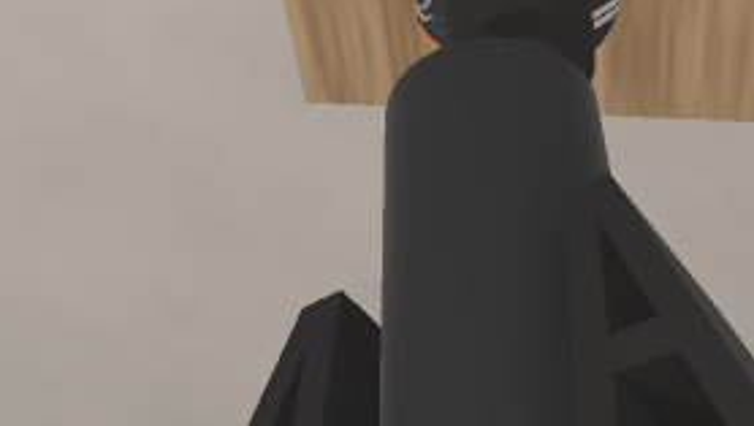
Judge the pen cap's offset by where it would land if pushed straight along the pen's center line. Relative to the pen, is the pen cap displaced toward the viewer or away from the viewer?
Toward the viewer

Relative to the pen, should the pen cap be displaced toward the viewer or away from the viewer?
Away from the viewer

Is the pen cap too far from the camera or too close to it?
Too close to the camera, by 2 mm.

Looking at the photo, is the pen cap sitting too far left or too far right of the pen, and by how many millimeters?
Too far left, 3 mm

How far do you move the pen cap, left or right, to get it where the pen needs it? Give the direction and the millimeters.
3 mm right

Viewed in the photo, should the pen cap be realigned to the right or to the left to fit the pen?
Right
